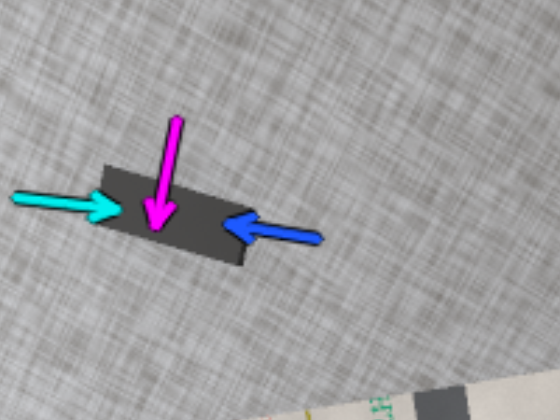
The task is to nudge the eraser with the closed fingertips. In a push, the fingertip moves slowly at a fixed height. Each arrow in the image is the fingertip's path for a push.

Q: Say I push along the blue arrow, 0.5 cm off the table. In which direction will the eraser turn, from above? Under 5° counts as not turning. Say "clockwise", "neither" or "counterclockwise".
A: neither
